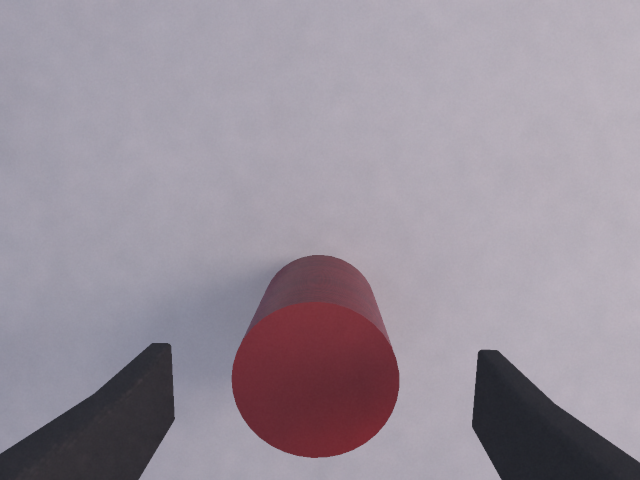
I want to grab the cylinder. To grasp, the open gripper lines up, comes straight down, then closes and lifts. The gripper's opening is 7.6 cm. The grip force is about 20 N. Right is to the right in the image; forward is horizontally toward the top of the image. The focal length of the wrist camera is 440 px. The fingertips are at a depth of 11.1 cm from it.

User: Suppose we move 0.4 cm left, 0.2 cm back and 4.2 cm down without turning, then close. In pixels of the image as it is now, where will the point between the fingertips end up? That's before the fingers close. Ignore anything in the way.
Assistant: [313, 332]

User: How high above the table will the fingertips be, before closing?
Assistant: 4.0 cm

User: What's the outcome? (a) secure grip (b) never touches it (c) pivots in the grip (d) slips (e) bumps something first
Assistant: a

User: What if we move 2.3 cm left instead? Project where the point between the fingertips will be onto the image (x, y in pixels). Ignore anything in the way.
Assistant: [233, 385]

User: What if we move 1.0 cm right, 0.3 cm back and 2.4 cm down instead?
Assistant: [356, 357]

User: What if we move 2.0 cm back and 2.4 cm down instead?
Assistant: [323, 407]

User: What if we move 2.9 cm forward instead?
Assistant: [321, 276]

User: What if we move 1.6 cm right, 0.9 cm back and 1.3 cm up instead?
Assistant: [392, 451]

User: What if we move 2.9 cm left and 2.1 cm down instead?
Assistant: [226, 349]

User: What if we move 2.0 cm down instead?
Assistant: [323, 353]

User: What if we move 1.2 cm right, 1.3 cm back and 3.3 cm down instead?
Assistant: [360, 373]
